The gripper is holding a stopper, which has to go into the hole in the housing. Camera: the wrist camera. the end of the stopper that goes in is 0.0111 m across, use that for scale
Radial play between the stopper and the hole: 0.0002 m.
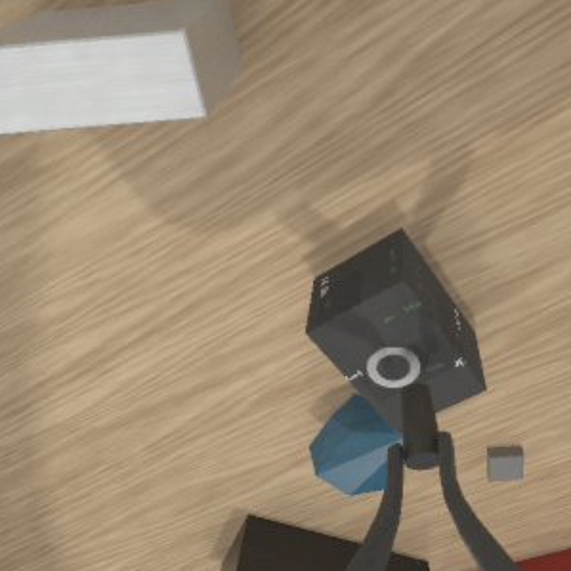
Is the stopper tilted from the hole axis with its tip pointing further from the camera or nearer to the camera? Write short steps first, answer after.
Tip at x=415, y=391
20 mm back along its center line: x=422, y=446
If it were straight, that would be at x=418, y=436
The difference has a component of 11.8 px further from the camera
At about 2.29 px/mm, that's 11.8 / 2.29 = 5.2 mm
Its rear end leans asin(5.2 / 20) = 15° that way, so its tip points nearer to the camera
Final answer: Nearer
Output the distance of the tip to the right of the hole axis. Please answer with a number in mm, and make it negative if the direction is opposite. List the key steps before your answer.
Tip at x=415, y=391, hole at x=393, y=367
Gap along the axis ≈ 10.1 mm
Pushed straight in, it lands at x=413, y=370
Its miss has a component of 20.0 px to the right
Scale that way ≈ 2.98 px/mm
Offset = 20.0 / 2.98 = 6.7 mm
Final answer: +6.7
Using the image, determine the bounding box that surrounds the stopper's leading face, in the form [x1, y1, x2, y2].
[400, 383, 429, 398]
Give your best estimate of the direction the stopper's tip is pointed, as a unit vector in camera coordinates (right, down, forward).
[-0.08, -0.79, 0.61]
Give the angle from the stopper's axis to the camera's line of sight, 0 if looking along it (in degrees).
58
